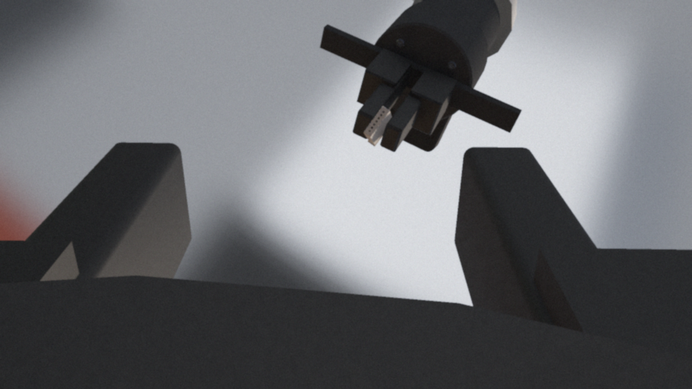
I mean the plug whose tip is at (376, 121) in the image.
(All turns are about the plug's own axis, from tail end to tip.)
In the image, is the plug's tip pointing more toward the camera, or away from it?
toward
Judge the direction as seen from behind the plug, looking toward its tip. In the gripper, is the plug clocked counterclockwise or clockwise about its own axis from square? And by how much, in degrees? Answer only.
counterclockwise, 10°
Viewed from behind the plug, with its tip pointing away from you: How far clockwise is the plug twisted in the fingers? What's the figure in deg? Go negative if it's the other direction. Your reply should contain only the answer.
-10
